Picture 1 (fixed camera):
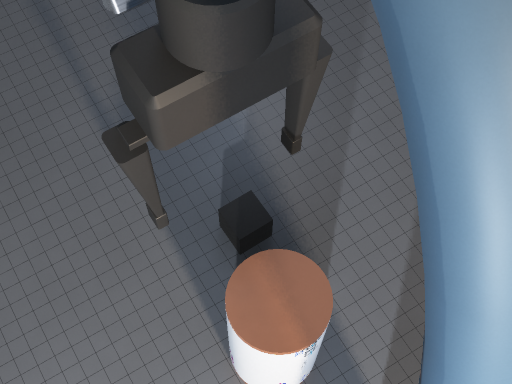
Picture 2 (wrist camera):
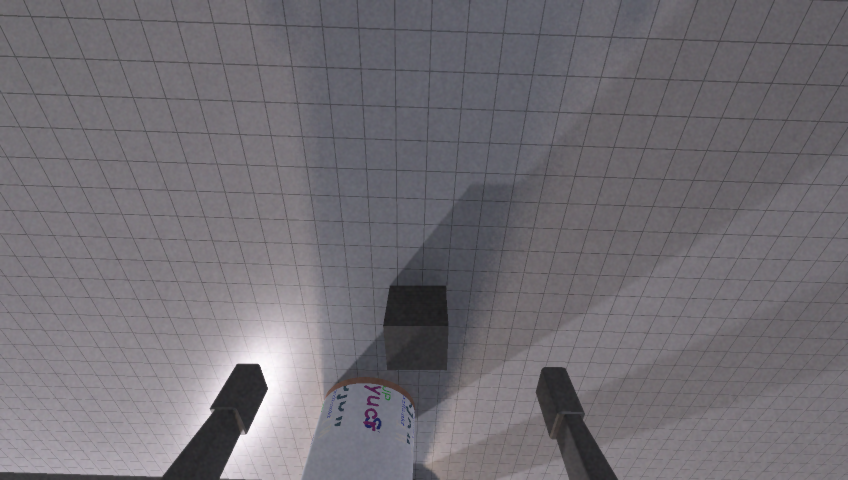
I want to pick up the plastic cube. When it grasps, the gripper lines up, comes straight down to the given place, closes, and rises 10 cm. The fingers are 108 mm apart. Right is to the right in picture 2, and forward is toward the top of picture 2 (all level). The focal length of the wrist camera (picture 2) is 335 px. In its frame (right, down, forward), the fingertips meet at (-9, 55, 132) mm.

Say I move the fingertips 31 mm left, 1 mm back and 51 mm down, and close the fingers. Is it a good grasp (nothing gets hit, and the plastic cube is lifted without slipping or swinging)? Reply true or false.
false

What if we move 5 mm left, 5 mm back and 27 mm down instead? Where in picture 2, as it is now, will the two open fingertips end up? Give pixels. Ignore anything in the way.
(280, 335) and (508, 338)
